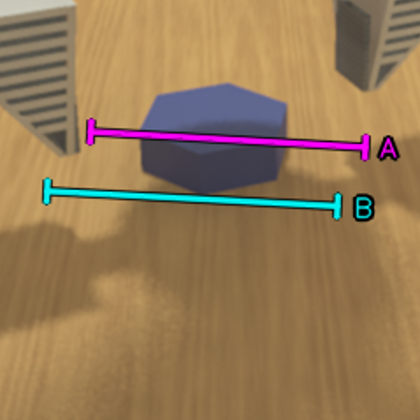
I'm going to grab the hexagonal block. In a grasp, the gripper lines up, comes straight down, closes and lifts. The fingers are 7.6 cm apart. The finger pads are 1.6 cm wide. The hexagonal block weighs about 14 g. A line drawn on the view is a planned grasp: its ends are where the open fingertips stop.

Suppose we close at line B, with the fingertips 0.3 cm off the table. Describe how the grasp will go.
It slips out as the fingers close.
